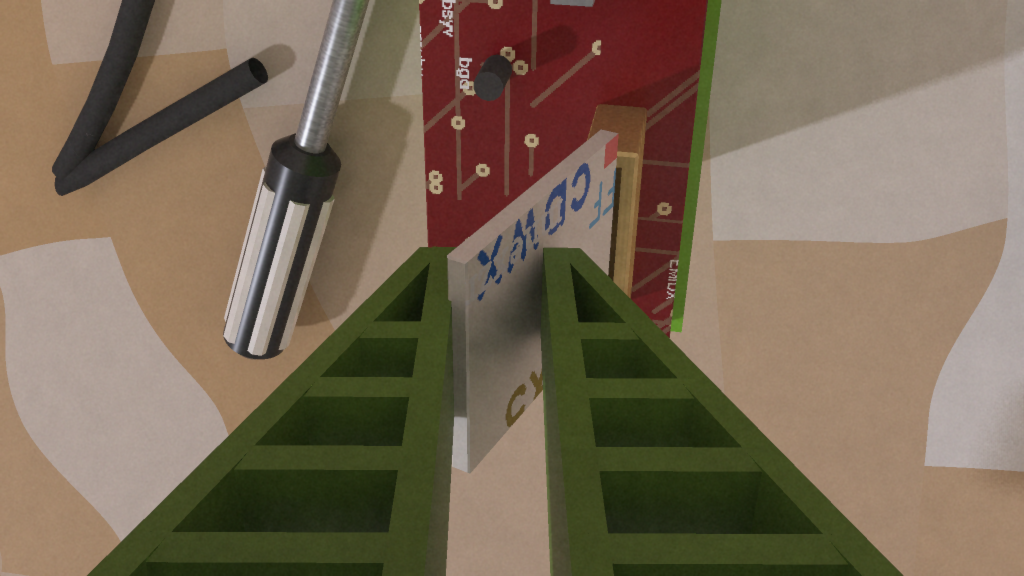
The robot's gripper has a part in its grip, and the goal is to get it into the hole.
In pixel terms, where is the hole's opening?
x=603, y=260
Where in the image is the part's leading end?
x=603, y=227
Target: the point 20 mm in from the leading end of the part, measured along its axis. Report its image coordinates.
x=520, y=310
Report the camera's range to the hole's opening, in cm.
12.3 cm
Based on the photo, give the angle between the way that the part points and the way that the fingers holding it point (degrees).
29 degrees
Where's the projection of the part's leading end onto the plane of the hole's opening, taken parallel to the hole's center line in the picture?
x=605, y=221
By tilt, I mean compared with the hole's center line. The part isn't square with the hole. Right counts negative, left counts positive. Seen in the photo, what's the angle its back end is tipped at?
19°
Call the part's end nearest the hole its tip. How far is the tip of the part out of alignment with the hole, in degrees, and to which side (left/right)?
19 degrees, right
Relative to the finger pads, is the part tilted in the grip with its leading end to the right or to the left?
right
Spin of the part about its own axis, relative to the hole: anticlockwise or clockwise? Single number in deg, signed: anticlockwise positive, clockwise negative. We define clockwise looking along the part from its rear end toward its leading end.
0
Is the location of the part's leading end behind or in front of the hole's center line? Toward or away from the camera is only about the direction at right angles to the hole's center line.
in front
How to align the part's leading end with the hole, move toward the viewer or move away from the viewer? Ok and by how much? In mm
away, 5 mm
